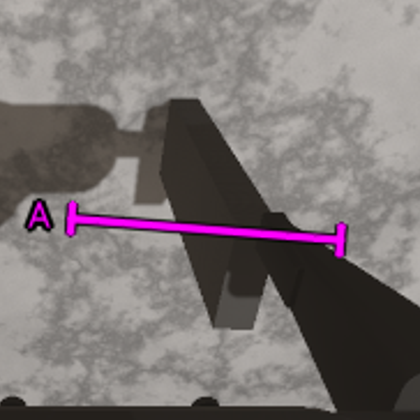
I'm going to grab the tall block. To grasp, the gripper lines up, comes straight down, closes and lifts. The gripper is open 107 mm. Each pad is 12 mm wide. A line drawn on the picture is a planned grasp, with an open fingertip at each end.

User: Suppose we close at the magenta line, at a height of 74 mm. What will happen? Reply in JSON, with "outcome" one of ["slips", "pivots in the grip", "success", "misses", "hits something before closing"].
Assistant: {"outcome": "success"}
